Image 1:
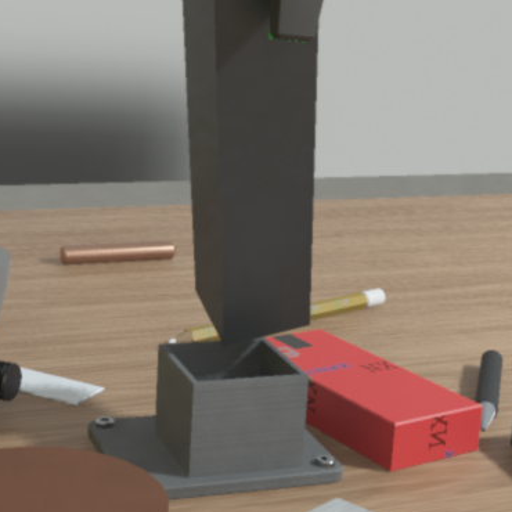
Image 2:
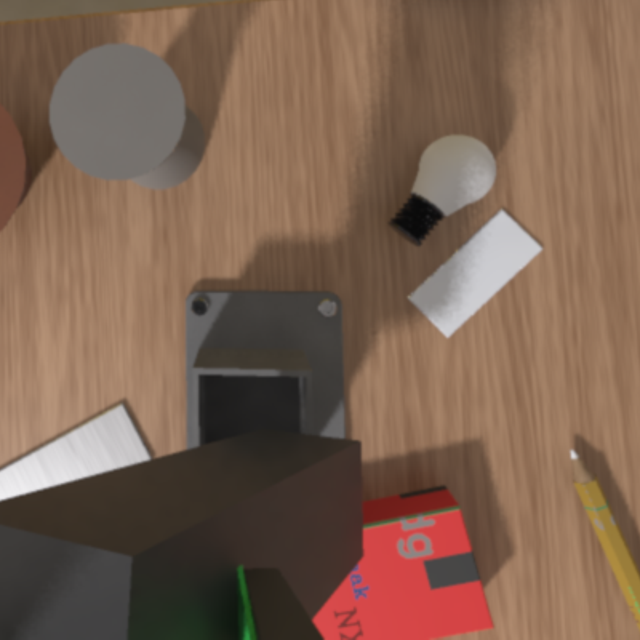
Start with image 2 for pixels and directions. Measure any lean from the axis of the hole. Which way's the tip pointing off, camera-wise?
Away from the camera.
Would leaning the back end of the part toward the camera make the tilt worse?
Yes
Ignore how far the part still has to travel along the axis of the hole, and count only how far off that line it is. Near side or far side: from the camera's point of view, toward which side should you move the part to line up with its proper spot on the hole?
Near side
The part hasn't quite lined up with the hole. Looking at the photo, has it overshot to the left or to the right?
It has overshot to the right.
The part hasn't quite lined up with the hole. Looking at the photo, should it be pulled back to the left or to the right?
It should be pulled back to the left.
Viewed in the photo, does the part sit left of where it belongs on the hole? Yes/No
No
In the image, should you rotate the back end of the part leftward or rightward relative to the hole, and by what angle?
Rightward, 19°
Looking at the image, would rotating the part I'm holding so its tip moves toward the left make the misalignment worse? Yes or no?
No
